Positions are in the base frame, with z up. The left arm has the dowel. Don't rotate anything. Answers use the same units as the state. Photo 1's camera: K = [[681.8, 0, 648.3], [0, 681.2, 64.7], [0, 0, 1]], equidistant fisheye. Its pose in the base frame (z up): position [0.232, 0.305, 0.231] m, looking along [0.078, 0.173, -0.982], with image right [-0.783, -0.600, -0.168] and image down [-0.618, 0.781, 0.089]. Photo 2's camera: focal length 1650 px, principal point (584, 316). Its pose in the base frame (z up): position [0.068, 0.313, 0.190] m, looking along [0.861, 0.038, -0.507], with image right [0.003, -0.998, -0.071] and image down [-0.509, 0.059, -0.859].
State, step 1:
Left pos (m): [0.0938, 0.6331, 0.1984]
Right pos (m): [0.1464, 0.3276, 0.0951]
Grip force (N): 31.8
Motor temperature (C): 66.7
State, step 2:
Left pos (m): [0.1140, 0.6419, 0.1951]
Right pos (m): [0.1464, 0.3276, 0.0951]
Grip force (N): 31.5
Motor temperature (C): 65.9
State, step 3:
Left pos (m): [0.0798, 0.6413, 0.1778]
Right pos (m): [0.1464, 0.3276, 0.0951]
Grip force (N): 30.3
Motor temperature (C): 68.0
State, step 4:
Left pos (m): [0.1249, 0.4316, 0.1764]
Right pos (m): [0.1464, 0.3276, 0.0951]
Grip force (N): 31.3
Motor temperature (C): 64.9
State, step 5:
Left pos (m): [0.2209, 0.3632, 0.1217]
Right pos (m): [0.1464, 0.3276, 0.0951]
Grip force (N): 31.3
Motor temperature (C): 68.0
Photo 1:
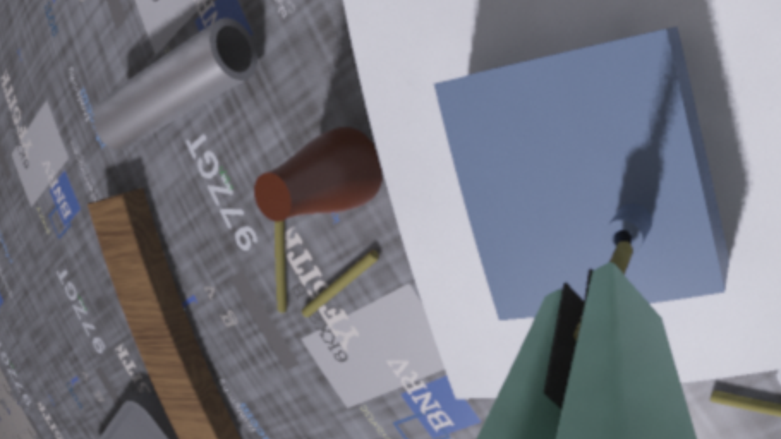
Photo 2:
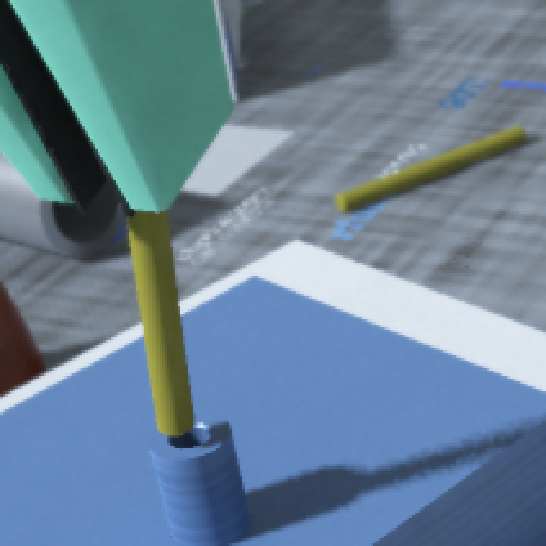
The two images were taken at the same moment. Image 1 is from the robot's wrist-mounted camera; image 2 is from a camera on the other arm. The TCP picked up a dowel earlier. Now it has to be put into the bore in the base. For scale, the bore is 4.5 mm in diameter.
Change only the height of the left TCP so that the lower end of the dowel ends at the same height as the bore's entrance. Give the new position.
[0.2209, 0.3632, 0.1193]

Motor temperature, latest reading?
68.0 C
